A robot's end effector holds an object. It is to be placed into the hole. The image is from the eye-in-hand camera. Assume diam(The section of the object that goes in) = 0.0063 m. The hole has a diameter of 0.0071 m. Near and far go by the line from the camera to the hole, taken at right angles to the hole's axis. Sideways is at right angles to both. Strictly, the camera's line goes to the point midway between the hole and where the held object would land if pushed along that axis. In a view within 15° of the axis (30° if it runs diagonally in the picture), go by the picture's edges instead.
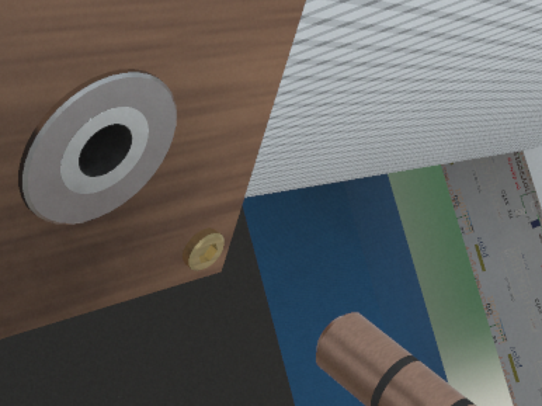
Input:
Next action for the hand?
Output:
It's lined up and straight, so push it straight in.
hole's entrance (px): [105, 150]
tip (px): [333, 335]
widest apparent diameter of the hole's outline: 64 px
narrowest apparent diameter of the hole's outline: 40 px
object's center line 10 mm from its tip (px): [401, 390]
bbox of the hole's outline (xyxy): [78, 123, 132, 176]
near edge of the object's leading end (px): [325, 328]
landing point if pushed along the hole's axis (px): [105, 149]
